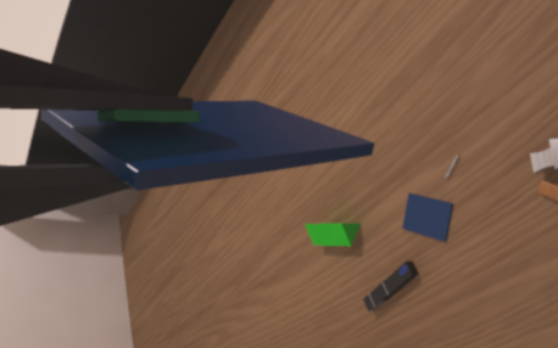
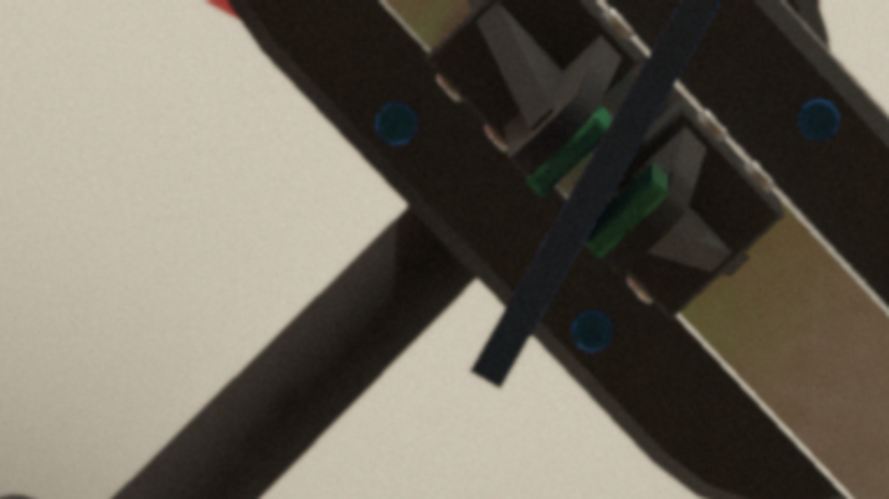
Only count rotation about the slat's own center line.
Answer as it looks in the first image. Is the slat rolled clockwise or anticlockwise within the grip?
Clockwise
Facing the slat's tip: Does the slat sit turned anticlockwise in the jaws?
Yes
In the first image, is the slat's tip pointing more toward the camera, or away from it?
Away
